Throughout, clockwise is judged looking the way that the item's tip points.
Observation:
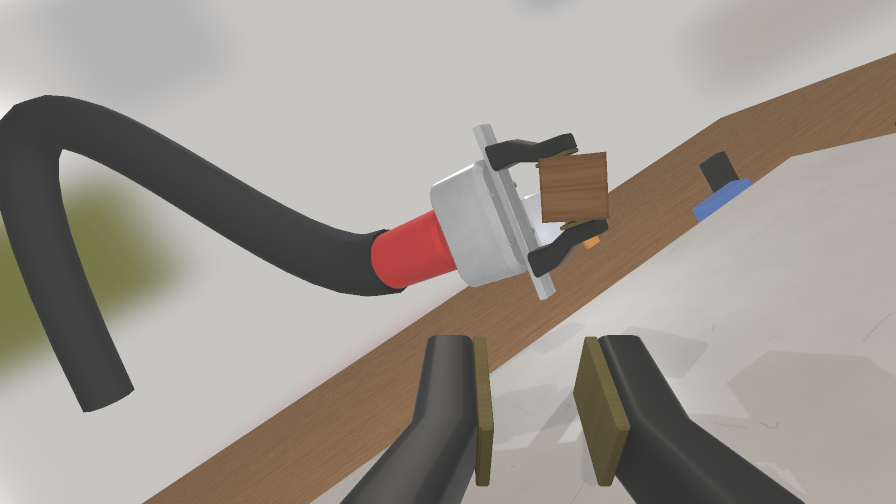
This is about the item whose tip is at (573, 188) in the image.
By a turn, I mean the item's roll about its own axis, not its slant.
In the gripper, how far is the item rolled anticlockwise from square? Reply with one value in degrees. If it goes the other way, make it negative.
18
